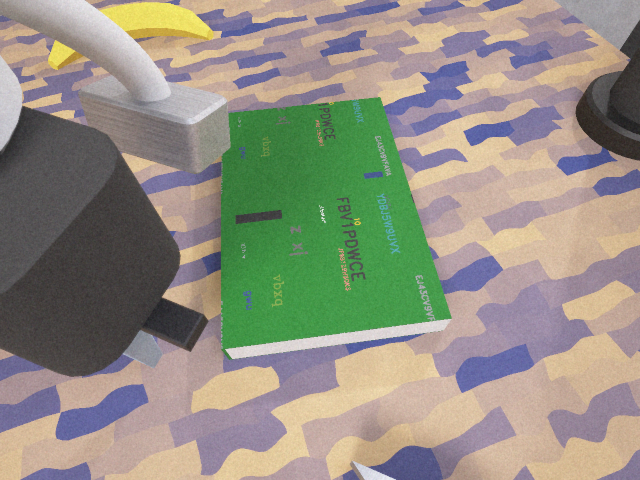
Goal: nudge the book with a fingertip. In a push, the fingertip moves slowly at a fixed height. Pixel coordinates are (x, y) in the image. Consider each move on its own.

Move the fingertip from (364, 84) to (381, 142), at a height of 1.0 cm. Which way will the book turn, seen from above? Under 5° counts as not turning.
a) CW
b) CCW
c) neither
a

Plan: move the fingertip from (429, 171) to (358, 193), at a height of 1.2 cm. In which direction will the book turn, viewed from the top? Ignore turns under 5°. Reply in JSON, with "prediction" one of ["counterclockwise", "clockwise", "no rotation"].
{"prediction": "no rotation"}

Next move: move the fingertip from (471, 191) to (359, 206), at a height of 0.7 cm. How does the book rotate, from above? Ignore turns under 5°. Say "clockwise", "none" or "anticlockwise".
none

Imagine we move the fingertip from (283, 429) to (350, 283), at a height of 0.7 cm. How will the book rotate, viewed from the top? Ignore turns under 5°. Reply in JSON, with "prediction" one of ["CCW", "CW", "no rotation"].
{"prediction": "CCW"}

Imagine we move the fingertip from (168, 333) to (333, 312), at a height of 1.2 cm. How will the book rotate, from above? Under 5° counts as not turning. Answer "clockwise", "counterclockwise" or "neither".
counterclockwise

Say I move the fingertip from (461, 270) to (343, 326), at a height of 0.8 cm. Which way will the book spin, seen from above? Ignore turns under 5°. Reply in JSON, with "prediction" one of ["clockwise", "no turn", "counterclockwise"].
{"prediction": "clockwise"}
